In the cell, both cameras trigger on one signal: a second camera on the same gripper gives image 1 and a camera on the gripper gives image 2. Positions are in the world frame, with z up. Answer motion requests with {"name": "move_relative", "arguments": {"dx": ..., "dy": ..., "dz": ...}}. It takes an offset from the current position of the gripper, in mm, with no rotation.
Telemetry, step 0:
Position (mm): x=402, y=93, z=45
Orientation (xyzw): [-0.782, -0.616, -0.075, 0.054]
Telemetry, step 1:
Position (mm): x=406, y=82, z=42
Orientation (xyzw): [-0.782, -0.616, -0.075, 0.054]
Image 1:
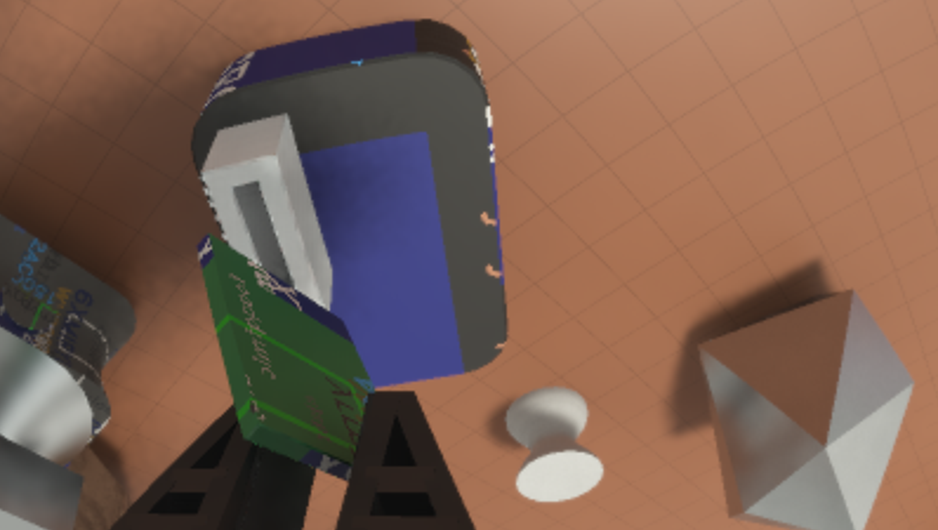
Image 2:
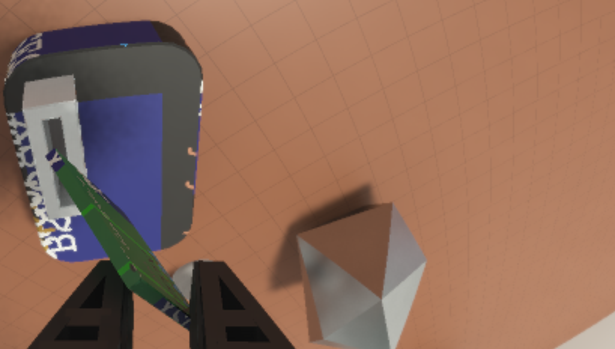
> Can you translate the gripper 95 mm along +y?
{"name": "move_relative", "arguments": {"dx": 0, "dy": 95, "dz": 0}}
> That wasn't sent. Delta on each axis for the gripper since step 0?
x=4, y=-11, z=-3
